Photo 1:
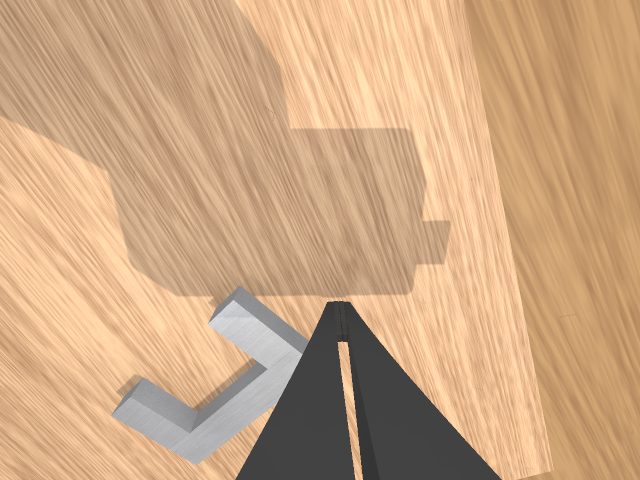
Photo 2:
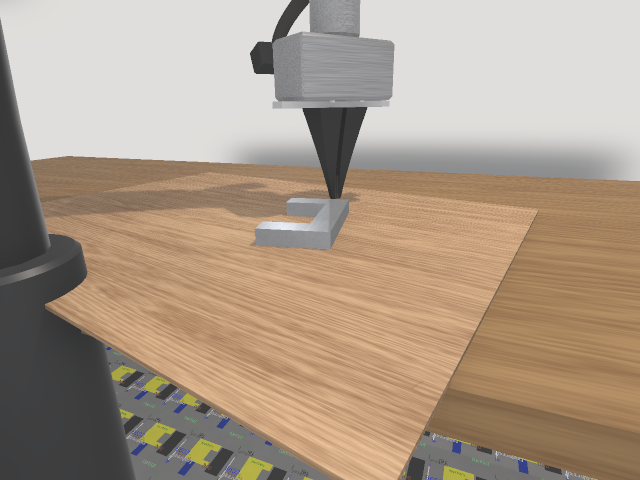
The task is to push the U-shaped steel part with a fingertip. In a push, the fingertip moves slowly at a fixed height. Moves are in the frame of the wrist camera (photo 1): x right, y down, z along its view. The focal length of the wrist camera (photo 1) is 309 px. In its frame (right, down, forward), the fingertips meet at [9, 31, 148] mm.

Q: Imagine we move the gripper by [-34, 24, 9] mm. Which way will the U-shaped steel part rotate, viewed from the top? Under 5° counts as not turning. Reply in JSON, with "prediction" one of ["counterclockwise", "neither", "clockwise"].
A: {"prediction": "neither"}
